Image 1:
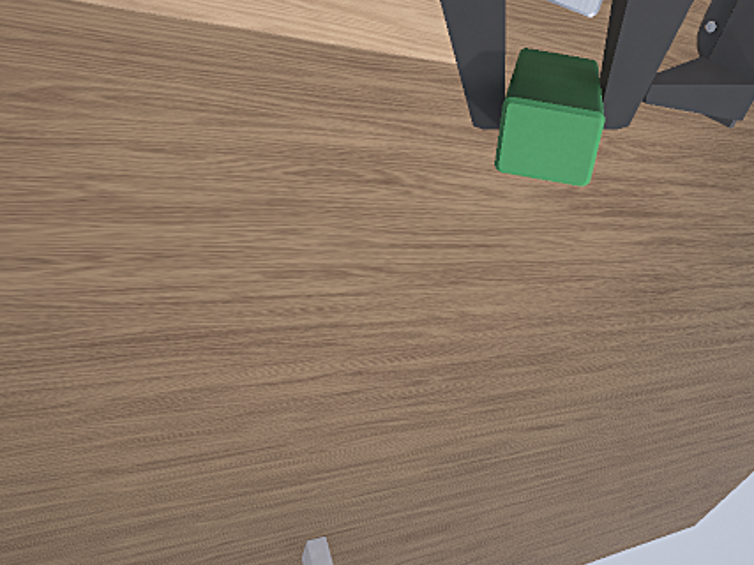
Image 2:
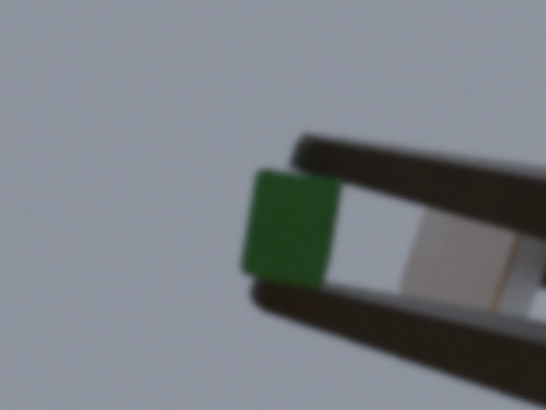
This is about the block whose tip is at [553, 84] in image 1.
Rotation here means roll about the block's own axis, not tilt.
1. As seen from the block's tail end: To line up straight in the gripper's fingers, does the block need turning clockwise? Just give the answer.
No
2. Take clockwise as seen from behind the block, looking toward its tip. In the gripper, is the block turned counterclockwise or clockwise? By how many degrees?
Clockwise, 8°
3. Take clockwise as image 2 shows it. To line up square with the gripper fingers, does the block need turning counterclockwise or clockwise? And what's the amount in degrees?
Clockwise, 8°
